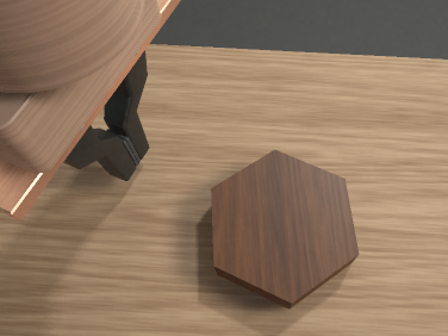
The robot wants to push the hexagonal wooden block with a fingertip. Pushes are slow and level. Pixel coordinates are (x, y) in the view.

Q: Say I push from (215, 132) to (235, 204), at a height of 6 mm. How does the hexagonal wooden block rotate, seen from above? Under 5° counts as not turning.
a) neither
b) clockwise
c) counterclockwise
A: c
